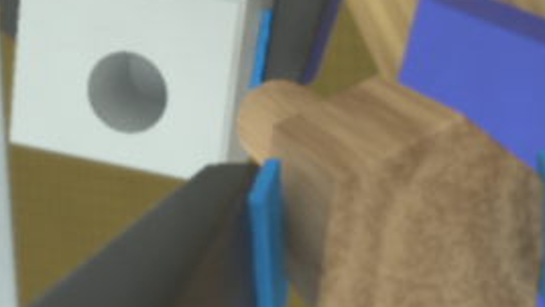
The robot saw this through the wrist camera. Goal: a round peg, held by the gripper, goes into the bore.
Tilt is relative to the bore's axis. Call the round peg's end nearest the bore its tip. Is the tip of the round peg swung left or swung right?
It's swung left.

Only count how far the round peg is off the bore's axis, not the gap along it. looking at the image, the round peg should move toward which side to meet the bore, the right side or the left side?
the left side

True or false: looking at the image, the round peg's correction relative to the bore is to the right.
False

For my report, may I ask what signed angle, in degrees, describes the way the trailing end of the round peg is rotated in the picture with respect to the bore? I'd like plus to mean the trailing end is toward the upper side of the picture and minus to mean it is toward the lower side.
+2°

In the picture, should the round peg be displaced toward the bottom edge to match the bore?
No
